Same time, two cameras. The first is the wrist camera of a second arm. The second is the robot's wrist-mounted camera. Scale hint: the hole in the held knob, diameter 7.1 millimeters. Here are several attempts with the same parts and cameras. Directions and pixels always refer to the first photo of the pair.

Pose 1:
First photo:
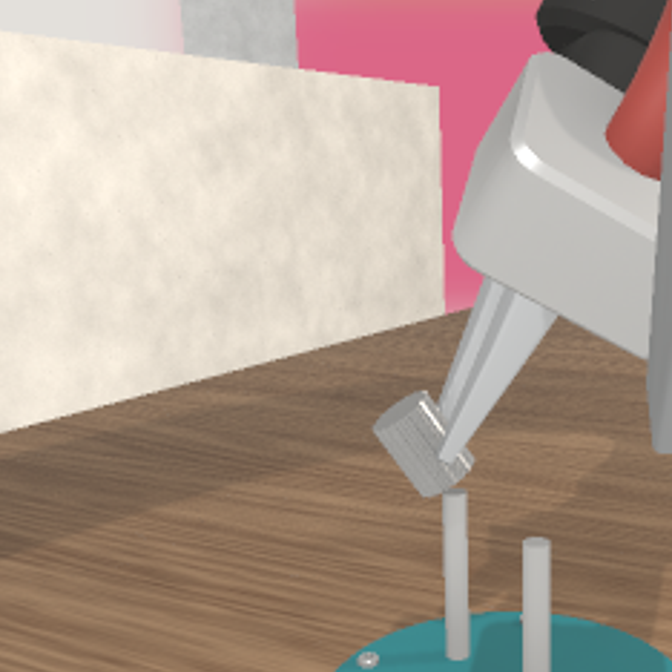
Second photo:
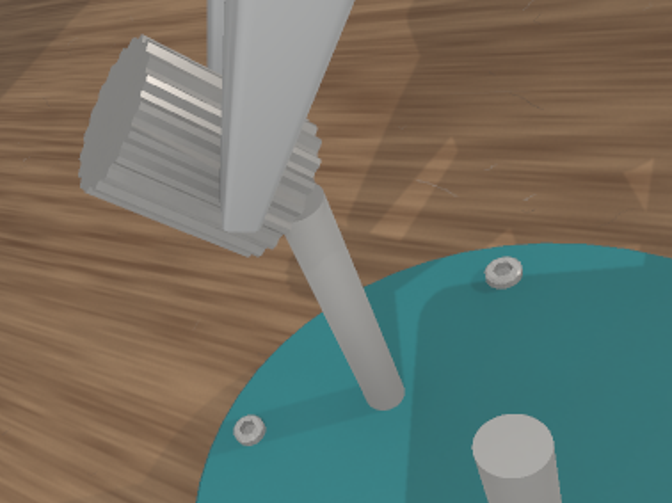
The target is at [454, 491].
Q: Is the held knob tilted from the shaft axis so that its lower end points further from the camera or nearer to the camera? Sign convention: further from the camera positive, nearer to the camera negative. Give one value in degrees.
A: 5
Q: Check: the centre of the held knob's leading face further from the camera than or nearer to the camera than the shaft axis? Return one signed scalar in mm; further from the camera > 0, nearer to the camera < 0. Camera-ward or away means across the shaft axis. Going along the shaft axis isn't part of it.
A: -1.9
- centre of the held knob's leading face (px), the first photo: [447, 476]
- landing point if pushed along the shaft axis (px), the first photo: [448, 493]
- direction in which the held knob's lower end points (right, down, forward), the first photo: [0.54, 0.77, 0.34]
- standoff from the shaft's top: 5.0 mm

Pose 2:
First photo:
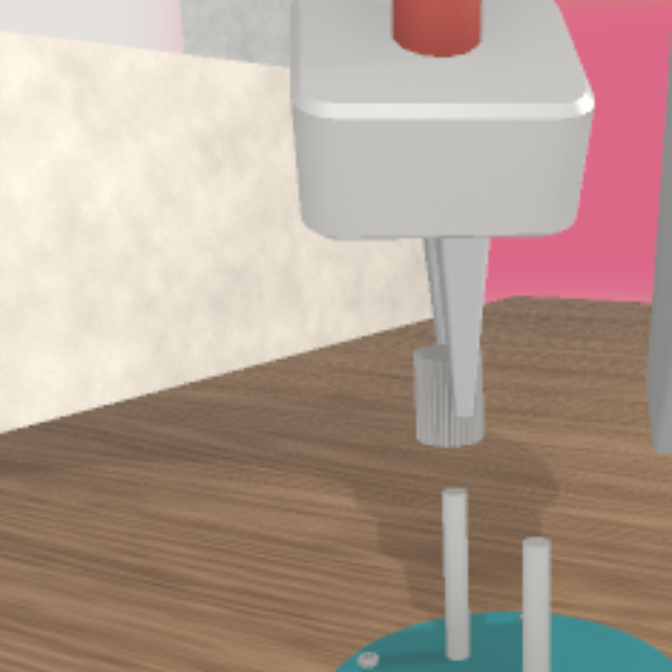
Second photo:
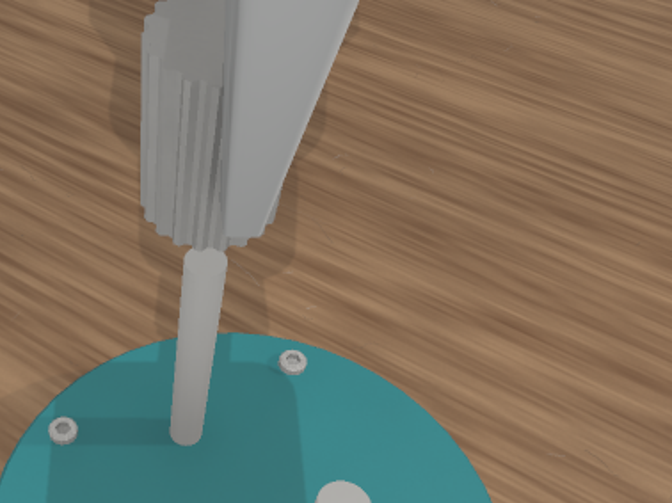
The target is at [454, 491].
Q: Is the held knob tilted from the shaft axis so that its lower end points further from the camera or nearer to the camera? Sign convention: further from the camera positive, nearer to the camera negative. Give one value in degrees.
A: 3
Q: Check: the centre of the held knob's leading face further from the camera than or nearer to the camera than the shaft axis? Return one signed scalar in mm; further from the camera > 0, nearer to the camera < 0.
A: -6.8
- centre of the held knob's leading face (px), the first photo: [450, 436]
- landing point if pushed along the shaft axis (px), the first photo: [451, 499]
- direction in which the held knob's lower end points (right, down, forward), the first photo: [0.00, 0.94, 0.33]
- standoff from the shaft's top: 17.7 mm

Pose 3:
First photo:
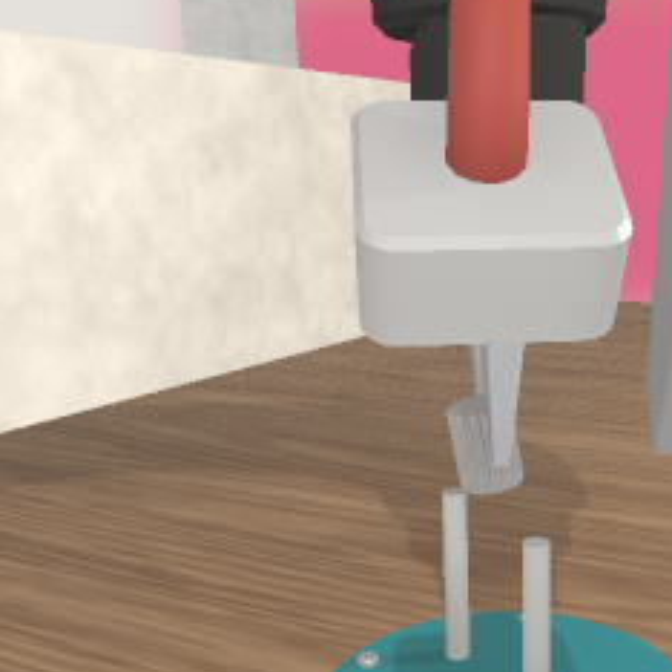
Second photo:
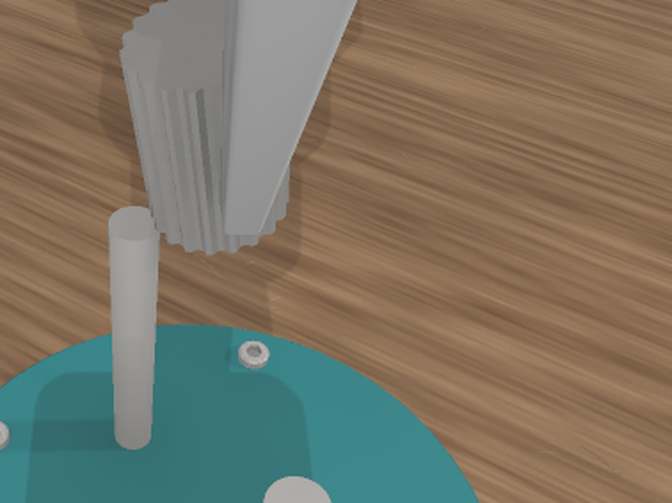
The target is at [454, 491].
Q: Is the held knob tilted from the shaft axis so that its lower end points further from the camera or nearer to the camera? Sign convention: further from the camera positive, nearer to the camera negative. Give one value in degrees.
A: 5
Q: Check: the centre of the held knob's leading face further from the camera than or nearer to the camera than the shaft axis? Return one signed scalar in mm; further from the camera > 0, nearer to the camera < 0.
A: 2.8
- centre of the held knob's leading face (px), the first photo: [492, 481]
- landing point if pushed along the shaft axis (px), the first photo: [492, 487]
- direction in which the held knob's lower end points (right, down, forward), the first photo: [0.17, 0.92, 0.36]
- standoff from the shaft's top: 1.8 mm

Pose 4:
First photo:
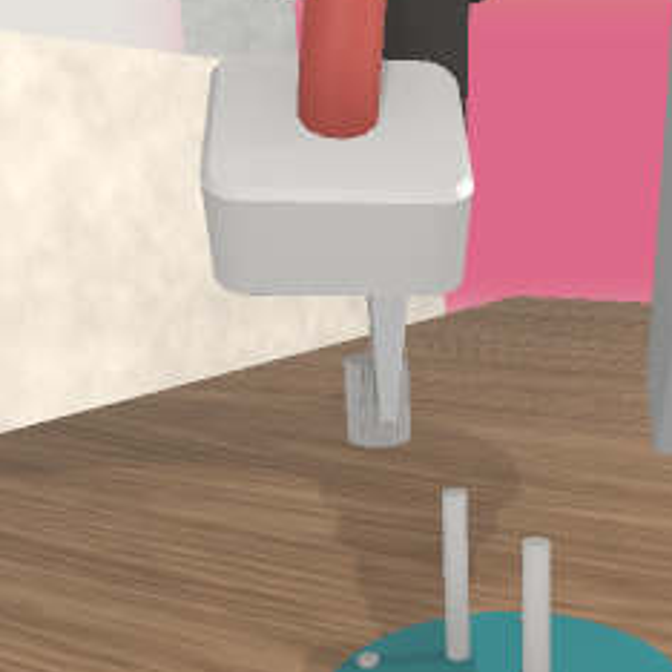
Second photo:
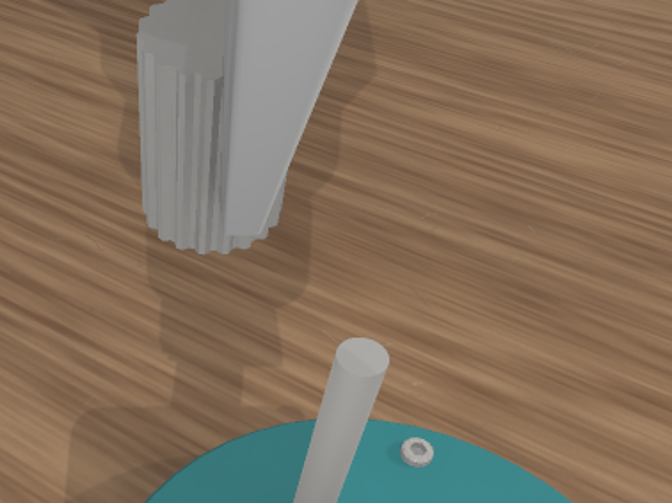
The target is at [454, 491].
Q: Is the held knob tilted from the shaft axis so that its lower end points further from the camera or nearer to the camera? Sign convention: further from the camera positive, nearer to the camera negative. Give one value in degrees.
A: 3
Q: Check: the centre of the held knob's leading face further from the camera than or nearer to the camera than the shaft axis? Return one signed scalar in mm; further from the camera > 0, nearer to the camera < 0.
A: 14.2
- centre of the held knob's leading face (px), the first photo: [379, 437]
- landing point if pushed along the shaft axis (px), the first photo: [381, 478]
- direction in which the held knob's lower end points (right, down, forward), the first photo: [0.01, 0.94, 0.33]
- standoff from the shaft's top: 12.4 mm
